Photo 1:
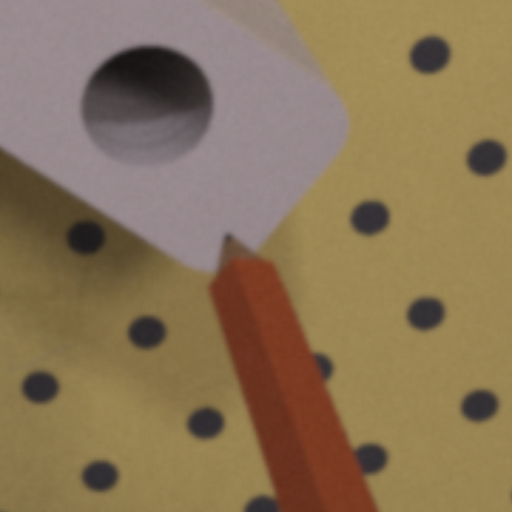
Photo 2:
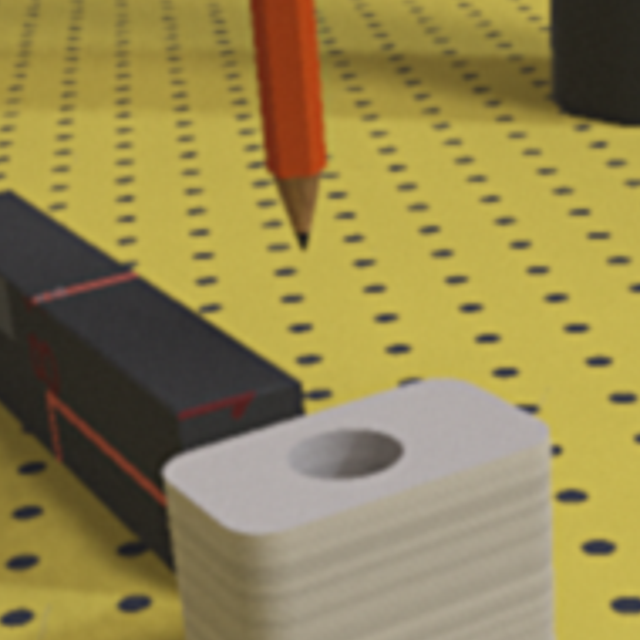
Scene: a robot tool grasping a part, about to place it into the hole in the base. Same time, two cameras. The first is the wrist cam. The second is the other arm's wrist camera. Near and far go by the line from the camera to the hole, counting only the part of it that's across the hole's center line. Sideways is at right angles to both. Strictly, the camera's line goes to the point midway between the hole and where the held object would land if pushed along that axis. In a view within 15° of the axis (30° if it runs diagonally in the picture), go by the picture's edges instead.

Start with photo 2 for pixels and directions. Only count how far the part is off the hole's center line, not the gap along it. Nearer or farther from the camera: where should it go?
farther
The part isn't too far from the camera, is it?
No, it isn't.
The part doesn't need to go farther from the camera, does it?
Yes, it does.
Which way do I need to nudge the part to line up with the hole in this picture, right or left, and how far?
Right, 2.9 mm
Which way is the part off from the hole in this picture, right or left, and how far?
Left, 2.9 mm
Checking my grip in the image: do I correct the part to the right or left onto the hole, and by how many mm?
Right, 2.9 mm
